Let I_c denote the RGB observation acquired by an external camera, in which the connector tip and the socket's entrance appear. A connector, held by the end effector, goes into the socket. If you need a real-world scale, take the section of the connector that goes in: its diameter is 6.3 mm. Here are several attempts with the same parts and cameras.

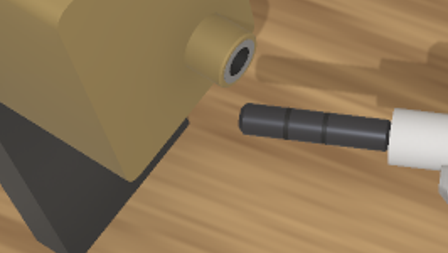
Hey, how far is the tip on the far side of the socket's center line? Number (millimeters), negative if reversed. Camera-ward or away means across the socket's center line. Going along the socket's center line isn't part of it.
-3

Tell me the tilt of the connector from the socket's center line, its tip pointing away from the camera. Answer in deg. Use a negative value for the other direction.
-11

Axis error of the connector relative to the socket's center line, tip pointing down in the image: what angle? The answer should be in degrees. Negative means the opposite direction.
23
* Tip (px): [240, 118]
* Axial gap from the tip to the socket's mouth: 8 mm

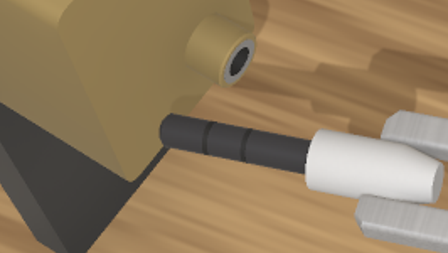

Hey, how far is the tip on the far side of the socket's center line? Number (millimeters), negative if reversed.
-23

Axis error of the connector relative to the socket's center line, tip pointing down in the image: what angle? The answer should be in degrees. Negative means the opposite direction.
19
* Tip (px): [164, 129]
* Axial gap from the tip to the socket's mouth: 4 mm
